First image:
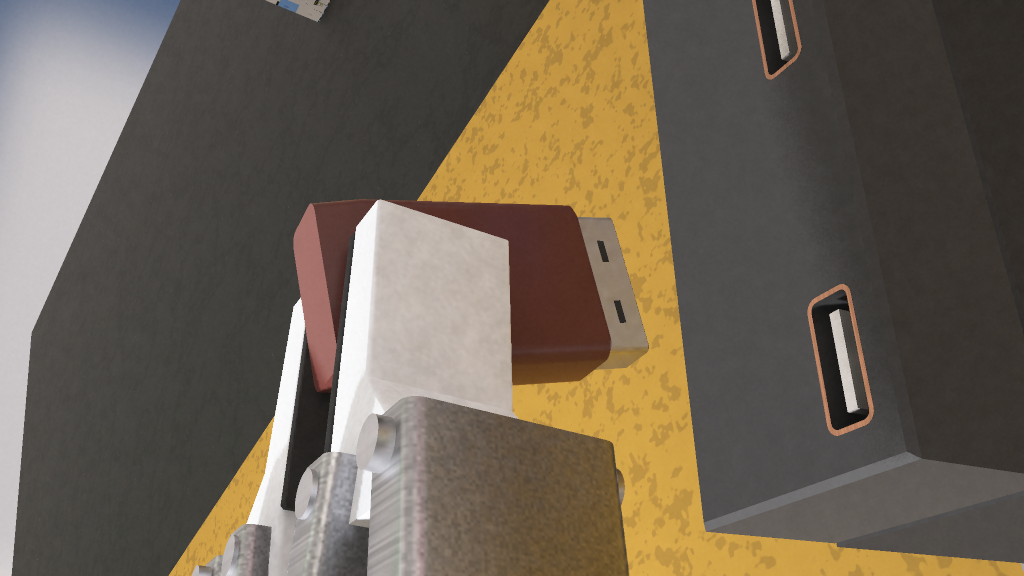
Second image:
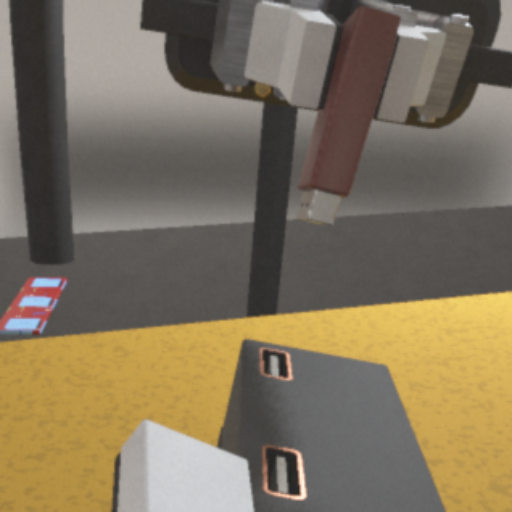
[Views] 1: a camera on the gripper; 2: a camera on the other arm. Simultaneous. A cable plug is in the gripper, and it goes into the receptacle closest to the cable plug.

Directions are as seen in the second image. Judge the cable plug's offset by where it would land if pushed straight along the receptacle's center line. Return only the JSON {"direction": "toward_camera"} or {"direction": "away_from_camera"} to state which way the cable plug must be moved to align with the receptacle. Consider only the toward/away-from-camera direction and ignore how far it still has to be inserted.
{"direction": "away_from_camera"}
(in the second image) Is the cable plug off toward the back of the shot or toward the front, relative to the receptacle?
Toward the front
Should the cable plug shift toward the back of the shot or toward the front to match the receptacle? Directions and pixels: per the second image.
Toward the back
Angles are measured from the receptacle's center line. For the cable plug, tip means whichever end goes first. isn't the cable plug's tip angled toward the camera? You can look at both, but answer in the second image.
yes
